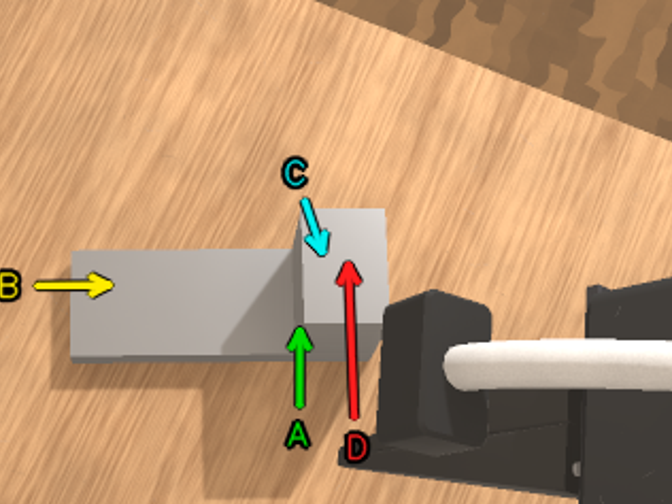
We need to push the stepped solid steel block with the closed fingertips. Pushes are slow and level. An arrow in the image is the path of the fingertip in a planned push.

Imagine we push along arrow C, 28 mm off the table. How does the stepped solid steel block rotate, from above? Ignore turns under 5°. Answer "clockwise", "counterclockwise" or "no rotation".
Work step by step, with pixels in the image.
The push goes from [304, 201] to [322, 251].
In the image, it goes mostly down.
The center of mass is at [276, 295]. Projected to the push's height, it's at [277, 291].
The push's line passes right of the center of mass.
Pushing down, right of the center of mass, turns it clockwise.
Answer: clockwise
